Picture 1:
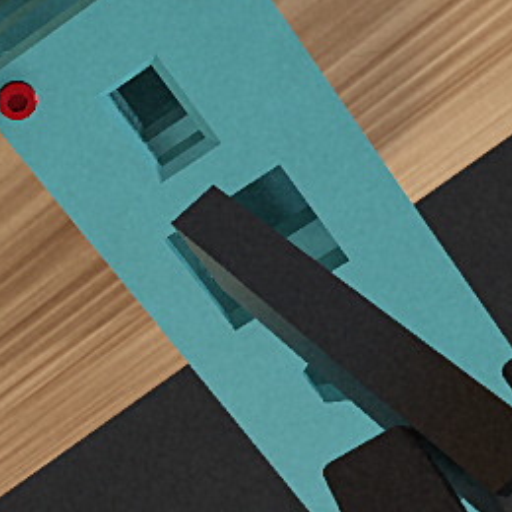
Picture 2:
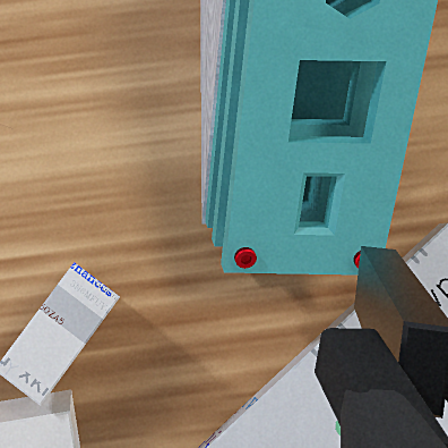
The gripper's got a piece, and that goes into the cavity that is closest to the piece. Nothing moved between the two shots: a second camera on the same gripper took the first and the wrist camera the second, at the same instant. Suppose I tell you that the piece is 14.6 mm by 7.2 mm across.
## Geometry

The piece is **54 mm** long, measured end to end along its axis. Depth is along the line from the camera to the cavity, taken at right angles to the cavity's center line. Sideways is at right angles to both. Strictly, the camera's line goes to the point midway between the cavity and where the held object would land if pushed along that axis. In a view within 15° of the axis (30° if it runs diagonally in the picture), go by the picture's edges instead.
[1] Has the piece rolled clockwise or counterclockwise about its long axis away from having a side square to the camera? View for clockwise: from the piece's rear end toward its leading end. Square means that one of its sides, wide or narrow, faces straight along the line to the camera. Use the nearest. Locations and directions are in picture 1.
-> Clockwise

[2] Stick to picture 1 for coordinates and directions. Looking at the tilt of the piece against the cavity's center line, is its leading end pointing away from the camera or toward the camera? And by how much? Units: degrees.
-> Toward, 12°

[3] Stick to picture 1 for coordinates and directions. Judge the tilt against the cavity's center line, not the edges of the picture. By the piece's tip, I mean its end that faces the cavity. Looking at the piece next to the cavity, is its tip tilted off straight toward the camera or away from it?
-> Its tip is tilted off toward the camera.

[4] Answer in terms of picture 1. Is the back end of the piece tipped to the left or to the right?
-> right

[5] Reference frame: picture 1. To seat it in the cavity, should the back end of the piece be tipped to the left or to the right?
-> left
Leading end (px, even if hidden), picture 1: (214, 235)
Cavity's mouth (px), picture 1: (158, 120)
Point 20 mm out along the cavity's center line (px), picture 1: (184, 172)
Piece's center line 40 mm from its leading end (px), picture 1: (442, 419)
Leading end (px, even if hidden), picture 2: (374, 278)
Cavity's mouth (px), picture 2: (319, 204)
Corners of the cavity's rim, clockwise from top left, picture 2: (308, 178), (338, 178), (329, 230), (300, 229)
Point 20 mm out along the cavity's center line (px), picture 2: (344, 237)
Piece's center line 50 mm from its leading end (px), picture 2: (419, 362)
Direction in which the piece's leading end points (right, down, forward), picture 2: [0.27, -0.13, 0.95]
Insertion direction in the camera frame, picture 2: [0.01, -0.39, 0.92]
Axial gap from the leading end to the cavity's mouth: 0.0398 m
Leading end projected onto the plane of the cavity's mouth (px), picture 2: (319, 205)
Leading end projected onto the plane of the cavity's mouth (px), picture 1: (157, 119)

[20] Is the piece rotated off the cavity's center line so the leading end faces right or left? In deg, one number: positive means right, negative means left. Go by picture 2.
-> 3

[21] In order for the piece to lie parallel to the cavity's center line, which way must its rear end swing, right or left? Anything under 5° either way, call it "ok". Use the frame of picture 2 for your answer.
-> ok
